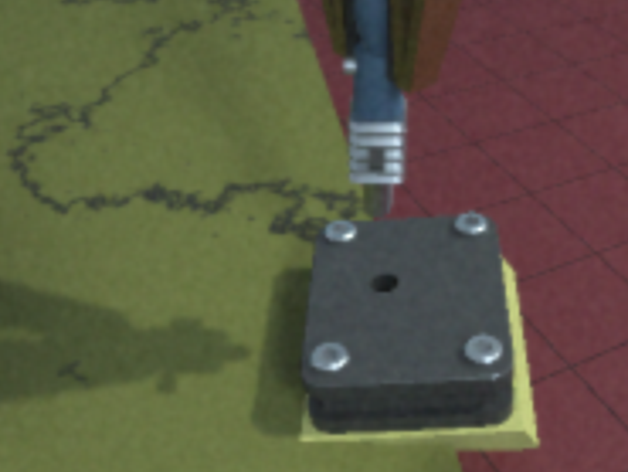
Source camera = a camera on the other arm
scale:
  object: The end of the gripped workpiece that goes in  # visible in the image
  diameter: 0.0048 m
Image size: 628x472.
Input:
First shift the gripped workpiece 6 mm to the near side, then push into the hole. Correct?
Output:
No. That move goes the wrong way. Swing the gripped workpiece's rear end 5 degrees left, pivoting on its tip. Shift the gripped workpiece 6 mm to the far side. Then slide it straight in.

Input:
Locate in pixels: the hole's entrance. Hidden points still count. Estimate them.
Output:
[384, 282]

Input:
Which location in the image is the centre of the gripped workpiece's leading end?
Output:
[377, 209]

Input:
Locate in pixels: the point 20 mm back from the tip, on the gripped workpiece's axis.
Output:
[377, 108]

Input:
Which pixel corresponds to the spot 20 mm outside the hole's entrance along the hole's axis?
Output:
[374, 198]

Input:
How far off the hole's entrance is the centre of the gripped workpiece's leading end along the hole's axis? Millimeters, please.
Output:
22 mm

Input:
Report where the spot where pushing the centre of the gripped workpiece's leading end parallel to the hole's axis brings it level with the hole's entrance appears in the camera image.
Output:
[387, 302]
